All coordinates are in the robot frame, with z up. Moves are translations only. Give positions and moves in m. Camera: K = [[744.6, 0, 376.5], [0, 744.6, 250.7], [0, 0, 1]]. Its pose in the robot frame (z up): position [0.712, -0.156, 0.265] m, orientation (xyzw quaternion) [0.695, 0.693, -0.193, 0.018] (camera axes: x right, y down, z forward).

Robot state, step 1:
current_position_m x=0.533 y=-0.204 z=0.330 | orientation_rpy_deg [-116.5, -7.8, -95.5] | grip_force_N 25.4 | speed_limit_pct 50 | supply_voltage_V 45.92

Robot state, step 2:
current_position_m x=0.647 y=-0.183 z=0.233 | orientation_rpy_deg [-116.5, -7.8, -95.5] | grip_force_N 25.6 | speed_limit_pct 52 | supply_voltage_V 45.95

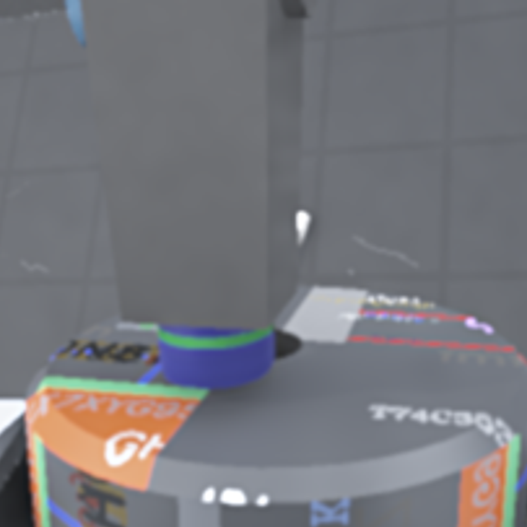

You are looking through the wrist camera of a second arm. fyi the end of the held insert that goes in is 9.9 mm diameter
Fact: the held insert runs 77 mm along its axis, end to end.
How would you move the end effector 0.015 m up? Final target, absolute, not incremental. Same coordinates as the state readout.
x=0.647 y=-0.183 z=0.248
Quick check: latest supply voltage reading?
45.95 V
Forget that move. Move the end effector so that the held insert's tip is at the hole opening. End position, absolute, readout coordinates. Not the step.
x=0.644 y=-0.185 z=0.222
